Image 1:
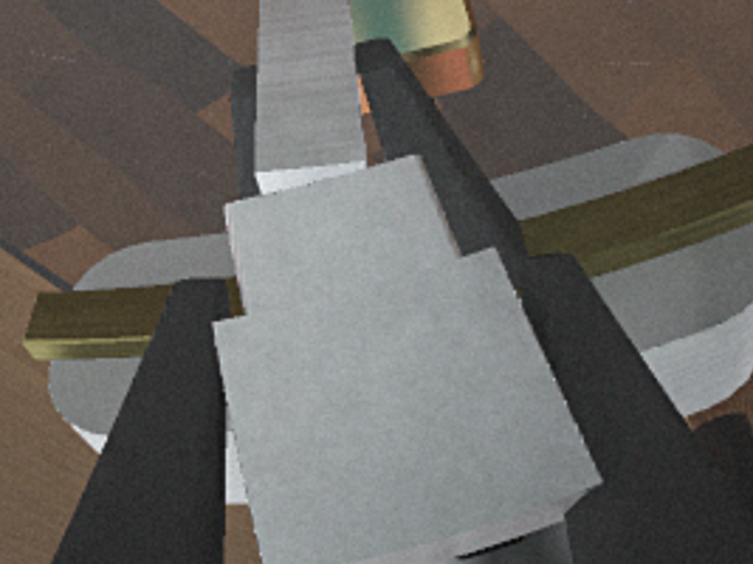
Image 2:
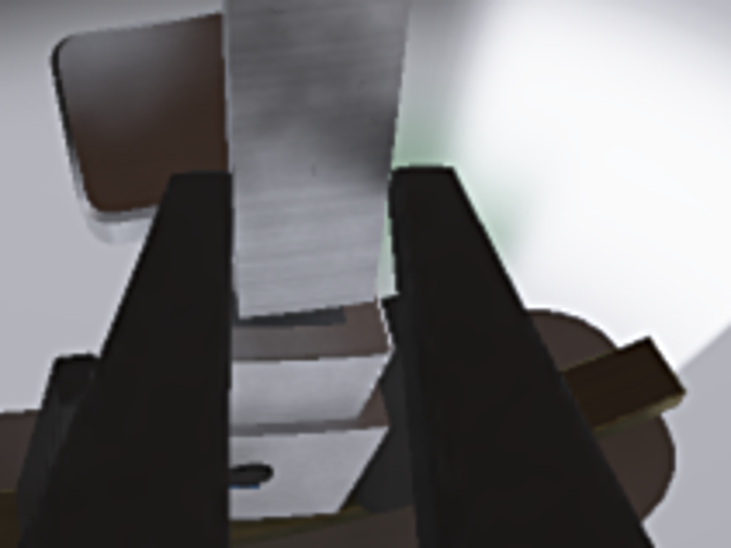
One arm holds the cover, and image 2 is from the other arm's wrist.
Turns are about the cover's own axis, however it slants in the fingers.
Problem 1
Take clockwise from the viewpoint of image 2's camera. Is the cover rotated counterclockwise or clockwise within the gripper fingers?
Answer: Clockwise

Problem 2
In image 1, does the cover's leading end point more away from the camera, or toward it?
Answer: Away
